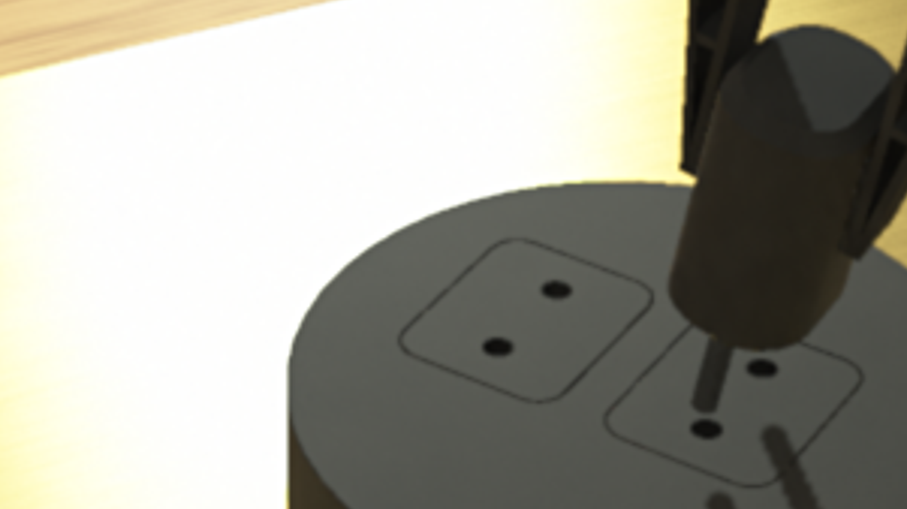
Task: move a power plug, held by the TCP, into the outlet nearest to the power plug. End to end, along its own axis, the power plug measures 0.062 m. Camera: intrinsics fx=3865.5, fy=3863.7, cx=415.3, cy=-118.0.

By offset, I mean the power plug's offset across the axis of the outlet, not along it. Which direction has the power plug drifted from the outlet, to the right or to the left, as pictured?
It has drifted to the left.
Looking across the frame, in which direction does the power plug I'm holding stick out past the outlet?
To the left.
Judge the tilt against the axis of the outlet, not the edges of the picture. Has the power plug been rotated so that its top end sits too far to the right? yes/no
yes
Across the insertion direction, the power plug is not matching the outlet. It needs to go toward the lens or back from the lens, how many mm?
Back from the lens, 3 mm.
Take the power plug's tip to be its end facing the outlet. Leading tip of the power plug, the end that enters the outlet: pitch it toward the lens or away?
Toward the lens
